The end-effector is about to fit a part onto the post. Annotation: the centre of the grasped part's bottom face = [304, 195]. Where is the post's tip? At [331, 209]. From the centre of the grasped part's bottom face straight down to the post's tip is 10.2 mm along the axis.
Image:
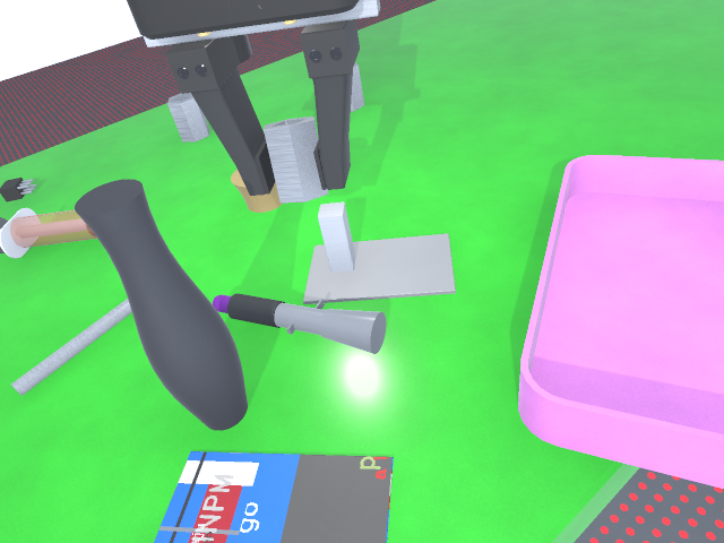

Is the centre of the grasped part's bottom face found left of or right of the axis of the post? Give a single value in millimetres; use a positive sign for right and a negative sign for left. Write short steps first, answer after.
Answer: Lower end at [304, 195], post at [331, 209]
Gap along the axis ≈ 10.2 mm
Pushed straight on, it lands at [308, 212]
Its miss has a component of 22.2 px left
Scale that way ≈ 1.98 px/mm
Offset = 22.2 / 1.98 = 11.2 mm
=> -11.2
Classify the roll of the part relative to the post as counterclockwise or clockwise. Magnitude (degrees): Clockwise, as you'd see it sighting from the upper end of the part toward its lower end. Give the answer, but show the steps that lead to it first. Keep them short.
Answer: Across its lower end, its midline runs from [282, 195] to [327, 194]
Matched to the post, that would run from [279, 198] to [329, 191]
So it's rolled about 18° clockwise
=> clockwise, 18 degrees
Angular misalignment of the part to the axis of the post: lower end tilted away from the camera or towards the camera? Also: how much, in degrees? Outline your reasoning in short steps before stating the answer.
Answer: If it were straight, the part would be seen about 61° from end-on
It's seen about 75° from end-on
Its upper end leans 75 - 61 = 14° away from the camera, so its lower end points towards the camera
=> towards, 14 degrees
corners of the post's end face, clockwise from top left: [320, 204], [344, 201], [342, 215], [317, 218]
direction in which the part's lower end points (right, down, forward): [0.16, 0.90, 0.41]
